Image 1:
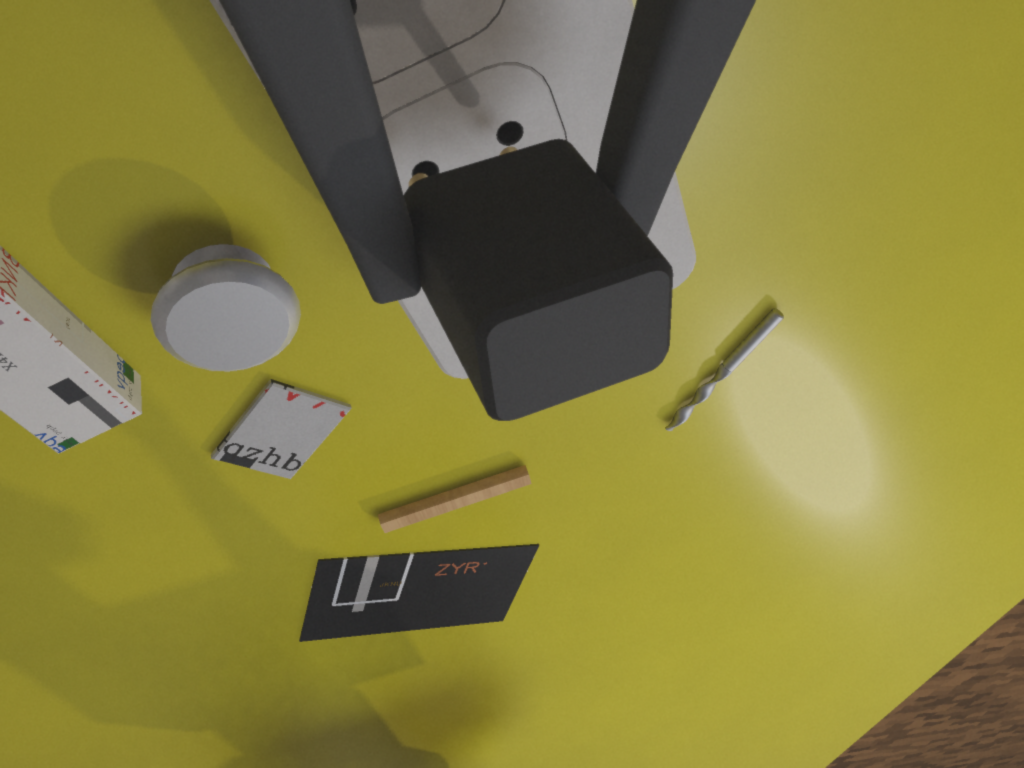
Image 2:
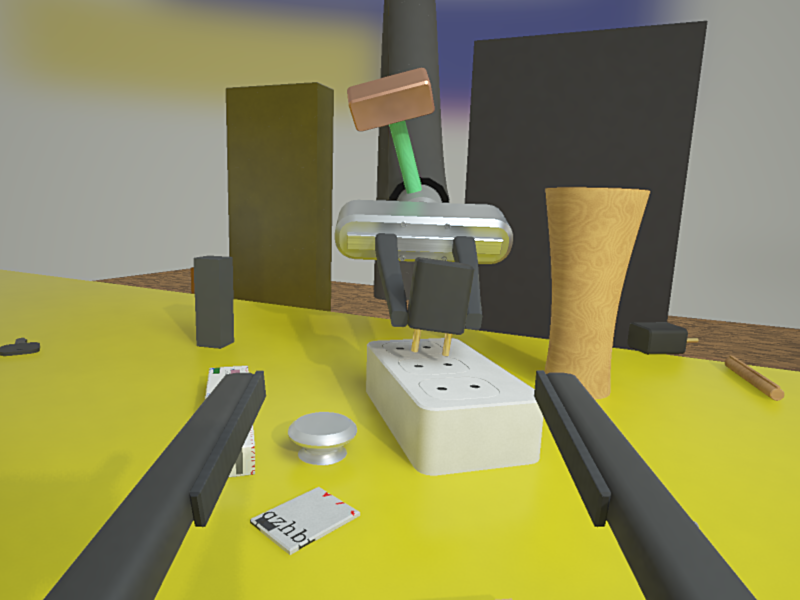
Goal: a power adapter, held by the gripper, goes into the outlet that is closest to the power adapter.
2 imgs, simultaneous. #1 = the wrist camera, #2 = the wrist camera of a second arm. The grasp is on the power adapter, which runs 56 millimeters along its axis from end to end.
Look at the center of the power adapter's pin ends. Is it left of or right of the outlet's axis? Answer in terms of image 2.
Left

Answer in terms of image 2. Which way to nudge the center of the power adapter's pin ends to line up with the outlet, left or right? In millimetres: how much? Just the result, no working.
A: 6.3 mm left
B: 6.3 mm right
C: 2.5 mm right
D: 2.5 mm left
C

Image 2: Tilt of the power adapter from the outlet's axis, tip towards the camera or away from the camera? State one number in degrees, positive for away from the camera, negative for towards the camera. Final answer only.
-2.5

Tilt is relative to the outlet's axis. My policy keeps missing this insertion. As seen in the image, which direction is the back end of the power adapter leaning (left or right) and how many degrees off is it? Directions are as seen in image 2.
Right, 6.0 degrees

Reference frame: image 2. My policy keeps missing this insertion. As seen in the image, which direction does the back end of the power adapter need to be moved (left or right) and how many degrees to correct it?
Left, 6.0 degrees

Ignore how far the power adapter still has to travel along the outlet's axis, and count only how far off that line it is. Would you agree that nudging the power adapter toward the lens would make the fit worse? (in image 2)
No

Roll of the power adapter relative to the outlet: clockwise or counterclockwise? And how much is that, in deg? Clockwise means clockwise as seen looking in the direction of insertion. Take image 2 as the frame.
Clockwise, 14.6 degrees
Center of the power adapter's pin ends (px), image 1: (463, 168)
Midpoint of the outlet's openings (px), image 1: (467, 153)
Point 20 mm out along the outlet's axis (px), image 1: (492, 211)
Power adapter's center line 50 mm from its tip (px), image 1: (565, 323)
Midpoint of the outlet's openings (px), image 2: (433, 365)
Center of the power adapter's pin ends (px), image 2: (429, 353)
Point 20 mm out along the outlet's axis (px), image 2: (435, 333)
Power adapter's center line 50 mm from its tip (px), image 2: (442, 272)
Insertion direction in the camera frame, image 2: [-0.04, 0.98, 0.18]
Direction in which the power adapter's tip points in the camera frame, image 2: [-0.14, 0.98, 0.14]
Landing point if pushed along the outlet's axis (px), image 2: (429, 364)
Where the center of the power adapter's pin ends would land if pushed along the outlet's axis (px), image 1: (455, 149)

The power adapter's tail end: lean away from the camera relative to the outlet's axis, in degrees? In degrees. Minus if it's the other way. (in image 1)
-0.4

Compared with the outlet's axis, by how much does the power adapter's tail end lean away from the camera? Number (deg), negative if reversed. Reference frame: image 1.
-0.4

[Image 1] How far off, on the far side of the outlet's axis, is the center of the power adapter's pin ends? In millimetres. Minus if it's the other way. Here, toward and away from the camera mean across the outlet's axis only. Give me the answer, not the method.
-2.1

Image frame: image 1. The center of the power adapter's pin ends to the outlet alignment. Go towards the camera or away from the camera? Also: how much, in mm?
Away, 2.1 mm
